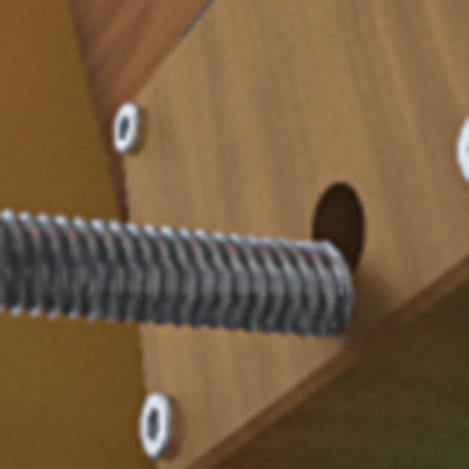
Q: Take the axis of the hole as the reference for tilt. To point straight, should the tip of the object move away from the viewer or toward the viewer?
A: toward

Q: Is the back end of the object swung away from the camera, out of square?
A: No

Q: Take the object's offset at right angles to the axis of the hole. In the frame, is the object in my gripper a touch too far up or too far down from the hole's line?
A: down

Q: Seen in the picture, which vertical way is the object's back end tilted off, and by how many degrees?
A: Down, 6°

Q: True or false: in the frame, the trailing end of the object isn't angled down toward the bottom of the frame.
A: False

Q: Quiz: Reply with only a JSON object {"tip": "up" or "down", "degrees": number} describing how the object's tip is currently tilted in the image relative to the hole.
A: {"tip": "up", "degrees": 6}
